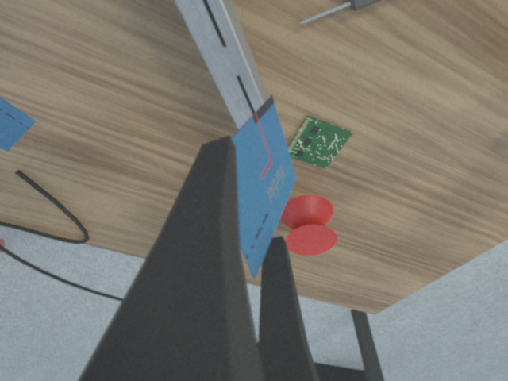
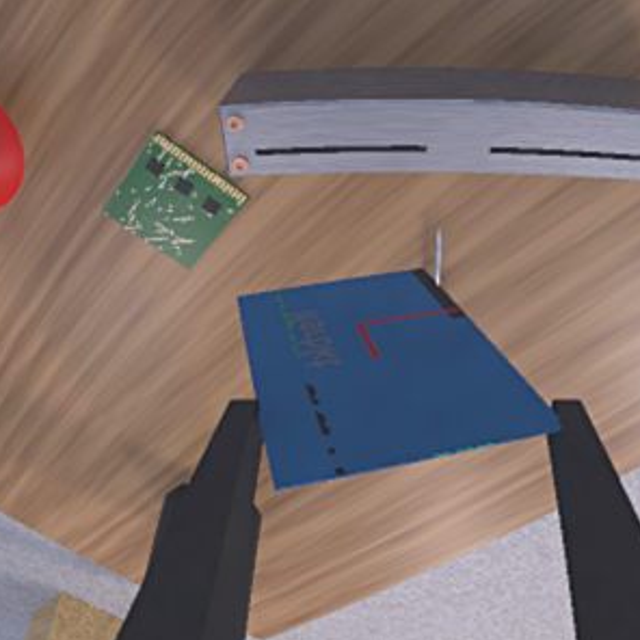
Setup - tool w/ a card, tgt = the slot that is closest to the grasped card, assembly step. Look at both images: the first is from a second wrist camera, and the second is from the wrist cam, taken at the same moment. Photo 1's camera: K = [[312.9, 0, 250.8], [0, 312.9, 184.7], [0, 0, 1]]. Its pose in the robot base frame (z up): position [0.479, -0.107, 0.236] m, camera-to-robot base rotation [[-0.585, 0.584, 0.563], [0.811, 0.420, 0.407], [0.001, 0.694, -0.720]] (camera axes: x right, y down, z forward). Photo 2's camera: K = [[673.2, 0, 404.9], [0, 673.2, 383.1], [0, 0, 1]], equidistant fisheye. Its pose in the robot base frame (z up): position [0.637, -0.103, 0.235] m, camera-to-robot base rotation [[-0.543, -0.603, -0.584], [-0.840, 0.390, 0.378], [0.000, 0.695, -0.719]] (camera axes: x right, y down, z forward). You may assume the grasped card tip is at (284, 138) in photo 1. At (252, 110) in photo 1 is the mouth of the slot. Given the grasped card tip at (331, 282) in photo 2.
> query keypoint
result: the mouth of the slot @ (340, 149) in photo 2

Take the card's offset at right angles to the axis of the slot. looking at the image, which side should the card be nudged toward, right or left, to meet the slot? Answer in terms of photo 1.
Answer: left

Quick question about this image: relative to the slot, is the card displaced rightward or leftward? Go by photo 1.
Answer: It's displaced rightward.

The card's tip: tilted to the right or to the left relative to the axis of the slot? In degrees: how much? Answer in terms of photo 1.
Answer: 17 degrees right

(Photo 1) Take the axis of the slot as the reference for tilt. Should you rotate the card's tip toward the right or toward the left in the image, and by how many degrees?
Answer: Toward the left, 17°

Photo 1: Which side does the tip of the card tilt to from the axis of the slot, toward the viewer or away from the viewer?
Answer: Away

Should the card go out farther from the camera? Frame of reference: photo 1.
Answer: Yes

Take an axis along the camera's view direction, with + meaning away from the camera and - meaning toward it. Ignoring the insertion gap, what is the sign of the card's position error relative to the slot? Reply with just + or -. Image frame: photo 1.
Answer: -
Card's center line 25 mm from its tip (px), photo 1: (273, 157)
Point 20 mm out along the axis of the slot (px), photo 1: (252, 125)
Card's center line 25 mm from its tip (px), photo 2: (351, 317)
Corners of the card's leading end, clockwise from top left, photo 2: (241, 295), (418, 268), (418, 270), (241, 298)
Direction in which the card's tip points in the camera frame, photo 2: [-0.29, -0.48, 0.83]
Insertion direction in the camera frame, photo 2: [0.00, -0.70, 0.72]
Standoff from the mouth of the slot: 45 mm
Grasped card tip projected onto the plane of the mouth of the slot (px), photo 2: (343, 204)
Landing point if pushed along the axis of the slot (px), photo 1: (279, 101)

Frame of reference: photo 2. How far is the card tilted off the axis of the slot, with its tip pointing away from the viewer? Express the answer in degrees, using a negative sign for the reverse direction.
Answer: 17
